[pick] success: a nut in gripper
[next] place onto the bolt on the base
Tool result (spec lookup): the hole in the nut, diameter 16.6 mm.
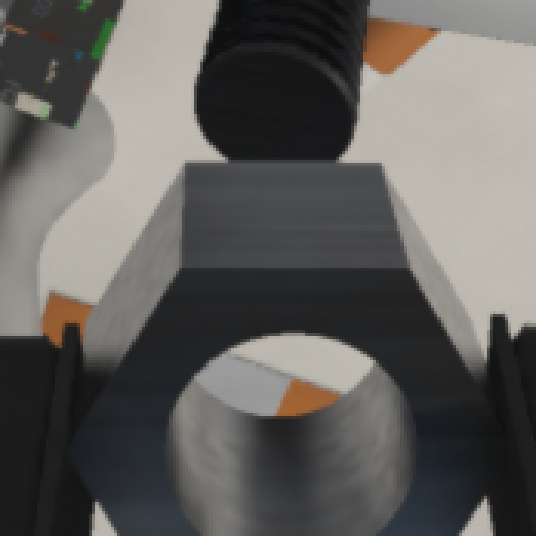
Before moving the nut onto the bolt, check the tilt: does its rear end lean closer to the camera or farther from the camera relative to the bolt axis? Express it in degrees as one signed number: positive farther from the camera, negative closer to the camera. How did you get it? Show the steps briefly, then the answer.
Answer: If it were straight, the nut would be seen about 50° from end-on
It's seen about 35° from end-on
Its rear end leans 50 - 35 = 15° closer to the camera, so its leading end points farther from the camera
Answer: -15

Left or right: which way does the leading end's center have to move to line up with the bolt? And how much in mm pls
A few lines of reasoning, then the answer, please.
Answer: Leading end at [279, 317], bolt at [273, 116]
Gap along the axis ≈ 20.2 mm
Pushed straight on, it lands at [307, 133]
Its miss has a component of 36.1 px right
Scale that way ≈ 10.84 px/mm
Offset = 36.1 / 10.84 = 3.3 mm
Answer: 3.3 mm left

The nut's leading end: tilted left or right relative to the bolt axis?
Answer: Left

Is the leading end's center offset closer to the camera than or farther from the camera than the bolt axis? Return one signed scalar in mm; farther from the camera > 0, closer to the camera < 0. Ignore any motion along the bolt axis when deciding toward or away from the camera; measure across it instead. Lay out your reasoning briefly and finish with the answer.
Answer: Leading end at [279, 317], bolt at [273, 116]
Gap along the axis ≈ 20.2 mm
Pushed straight on, it lands at [307, 133]
Its miss has a component of 9.5 px farther from the camera
Scale that way ≈ 8.48 px/mm
Offset = 9.5 / 8.48 = 1.1 mm
Answer: 1.1
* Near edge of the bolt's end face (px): [283, 54]
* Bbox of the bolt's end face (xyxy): [197, 52, 351, 177]
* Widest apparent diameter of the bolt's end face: 157 px
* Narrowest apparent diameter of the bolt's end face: 122 px
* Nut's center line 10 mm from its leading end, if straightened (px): [261, 440]
